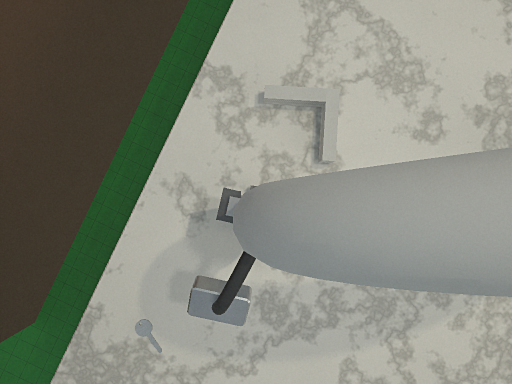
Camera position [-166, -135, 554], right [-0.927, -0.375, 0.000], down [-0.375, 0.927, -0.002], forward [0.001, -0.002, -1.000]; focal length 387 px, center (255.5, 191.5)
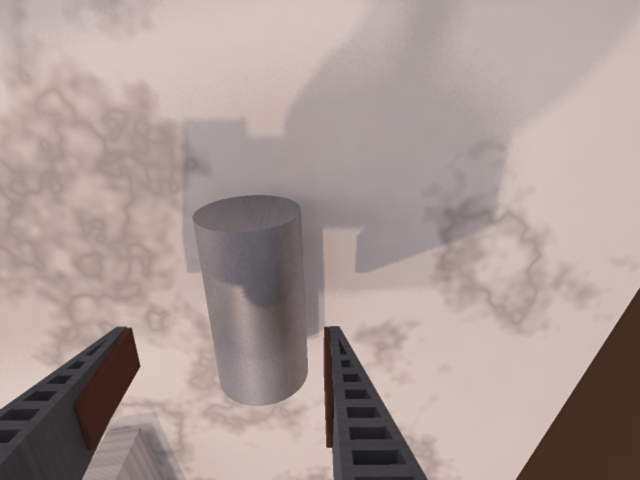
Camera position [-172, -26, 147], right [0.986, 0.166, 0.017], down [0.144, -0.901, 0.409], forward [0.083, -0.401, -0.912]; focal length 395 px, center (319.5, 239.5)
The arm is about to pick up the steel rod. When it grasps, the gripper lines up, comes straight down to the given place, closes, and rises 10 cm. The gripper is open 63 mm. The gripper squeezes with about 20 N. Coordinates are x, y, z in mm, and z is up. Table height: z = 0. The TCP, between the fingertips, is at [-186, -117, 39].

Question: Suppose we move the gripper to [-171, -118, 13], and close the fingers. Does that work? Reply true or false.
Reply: true

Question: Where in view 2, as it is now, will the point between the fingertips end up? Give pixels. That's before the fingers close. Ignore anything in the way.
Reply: [279, 310]

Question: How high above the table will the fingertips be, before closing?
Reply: 13 mm

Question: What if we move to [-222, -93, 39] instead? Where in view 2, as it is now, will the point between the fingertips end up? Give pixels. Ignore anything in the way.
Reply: [117, 269]

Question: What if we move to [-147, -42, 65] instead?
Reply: [418, 164]

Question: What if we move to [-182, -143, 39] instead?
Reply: [235, 403]

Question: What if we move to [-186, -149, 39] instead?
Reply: [224, 414]

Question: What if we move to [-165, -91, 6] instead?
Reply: [303, 245]

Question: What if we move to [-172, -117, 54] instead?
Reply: [267, 382]
